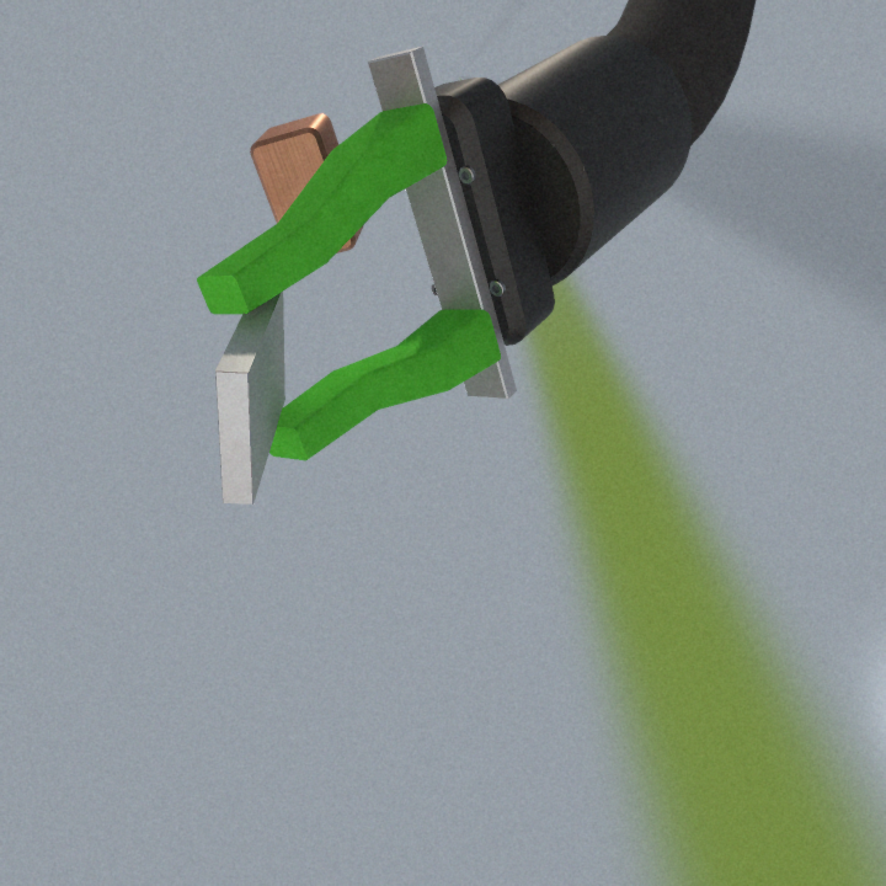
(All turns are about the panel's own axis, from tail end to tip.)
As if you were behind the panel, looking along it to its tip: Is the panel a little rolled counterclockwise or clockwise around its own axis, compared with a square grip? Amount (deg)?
19° counterclockwise
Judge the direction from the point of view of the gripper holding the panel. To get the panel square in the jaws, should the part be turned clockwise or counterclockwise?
clockwise
